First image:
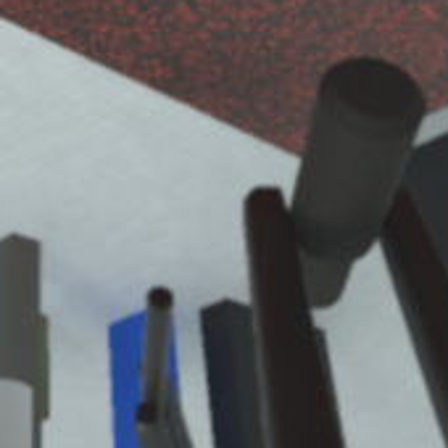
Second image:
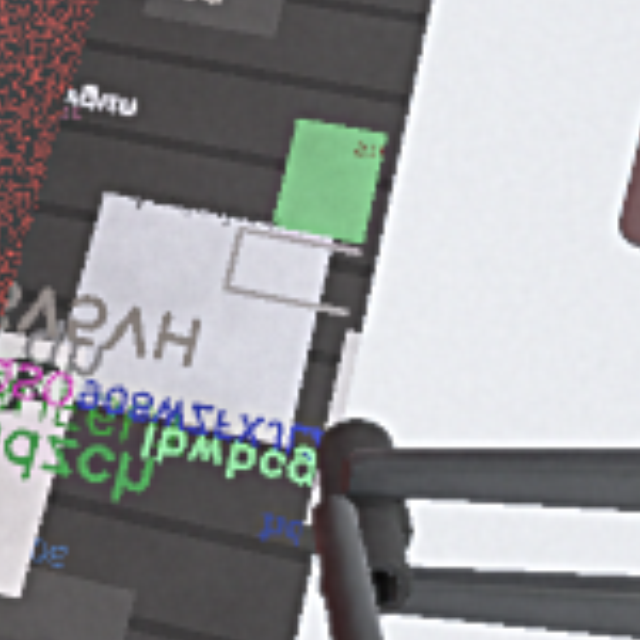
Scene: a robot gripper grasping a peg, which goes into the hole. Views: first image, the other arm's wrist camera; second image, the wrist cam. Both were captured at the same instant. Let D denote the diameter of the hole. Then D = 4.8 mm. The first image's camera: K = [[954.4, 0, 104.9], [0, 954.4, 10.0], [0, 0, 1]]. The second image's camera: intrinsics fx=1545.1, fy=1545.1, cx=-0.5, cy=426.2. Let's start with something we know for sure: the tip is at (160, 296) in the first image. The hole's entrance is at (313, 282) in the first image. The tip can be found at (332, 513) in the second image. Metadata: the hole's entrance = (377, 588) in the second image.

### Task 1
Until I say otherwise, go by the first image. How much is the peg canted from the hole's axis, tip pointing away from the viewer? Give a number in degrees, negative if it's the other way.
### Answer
2
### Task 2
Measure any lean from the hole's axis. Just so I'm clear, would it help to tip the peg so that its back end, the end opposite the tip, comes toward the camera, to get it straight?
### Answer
No
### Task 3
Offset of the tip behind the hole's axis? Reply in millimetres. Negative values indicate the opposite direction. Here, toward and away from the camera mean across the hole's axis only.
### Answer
4
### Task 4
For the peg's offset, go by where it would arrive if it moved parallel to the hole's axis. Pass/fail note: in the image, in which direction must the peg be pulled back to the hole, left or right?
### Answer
Right
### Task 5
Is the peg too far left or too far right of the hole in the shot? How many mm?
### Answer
Left, 21 mm
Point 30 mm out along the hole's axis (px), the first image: (284, 373)
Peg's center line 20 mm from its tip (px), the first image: (155, 353)
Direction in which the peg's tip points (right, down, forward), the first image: [0.00, -0.71, -0.70]
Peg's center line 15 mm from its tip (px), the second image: (346, 583)
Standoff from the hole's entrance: 23 mm
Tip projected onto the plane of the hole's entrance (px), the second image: (322, 426)
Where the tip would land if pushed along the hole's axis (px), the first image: (166, 219)
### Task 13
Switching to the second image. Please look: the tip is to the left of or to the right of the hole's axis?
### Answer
Left
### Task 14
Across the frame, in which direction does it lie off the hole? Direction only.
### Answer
left
